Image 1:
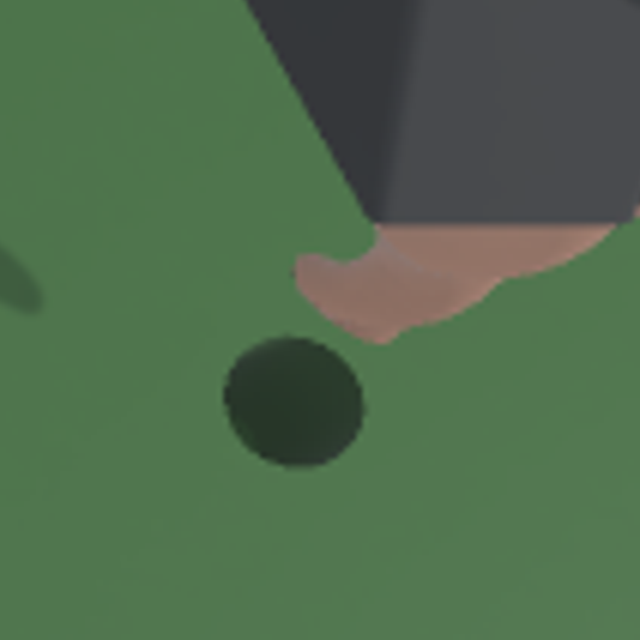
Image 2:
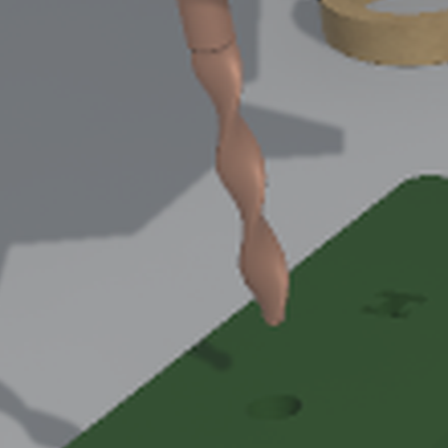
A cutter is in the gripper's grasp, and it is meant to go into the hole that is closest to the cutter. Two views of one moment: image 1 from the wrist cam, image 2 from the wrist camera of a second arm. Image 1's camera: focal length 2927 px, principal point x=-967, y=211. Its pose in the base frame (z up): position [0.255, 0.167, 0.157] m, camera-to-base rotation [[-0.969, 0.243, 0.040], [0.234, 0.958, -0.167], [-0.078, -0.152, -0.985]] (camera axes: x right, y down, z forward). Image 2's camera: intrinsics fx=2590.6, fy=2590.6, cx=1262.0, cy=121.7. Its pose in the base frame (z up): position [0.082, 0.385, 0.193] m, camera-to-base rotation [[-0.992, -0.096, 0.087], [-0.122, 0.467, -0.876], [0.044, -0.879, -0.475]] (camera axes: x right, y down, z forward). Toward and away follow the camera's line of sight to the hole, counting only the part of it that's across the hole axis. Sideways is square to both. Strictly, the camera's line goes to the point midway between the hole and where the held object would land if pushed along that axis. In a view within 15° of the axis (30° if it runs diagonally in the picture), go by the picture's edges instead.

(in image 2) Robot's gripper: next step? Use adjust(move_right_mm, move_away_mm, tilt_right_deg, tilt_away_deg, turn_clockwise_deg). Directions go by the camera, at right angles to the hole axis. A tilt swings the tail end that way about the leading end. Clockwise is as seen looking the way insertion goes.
adjust(-0.8, -2.2, 7, 1, 0)
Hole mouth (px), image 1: x=293, y=401
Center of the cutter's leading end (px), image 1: x=345, y=298
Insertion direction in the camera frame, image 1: [0.10, 0.26, 0.96]
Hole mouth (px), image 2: x=274, y=407
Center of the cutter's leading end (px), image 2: x=274, y=315
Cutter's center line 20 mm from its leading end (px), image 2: x=236, y=148
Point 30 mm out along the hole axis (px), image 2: x=251, y=153
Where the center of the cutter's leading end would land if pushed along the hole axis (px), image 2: x=281, y=397
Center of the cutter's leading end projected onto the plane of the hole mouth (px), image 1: x=268, y=351

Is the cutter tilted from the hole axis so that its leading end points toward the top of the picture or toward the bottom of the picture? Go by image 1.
Up

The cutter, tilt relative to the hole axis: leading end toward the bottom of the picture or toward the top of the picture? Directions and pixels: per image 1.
Up
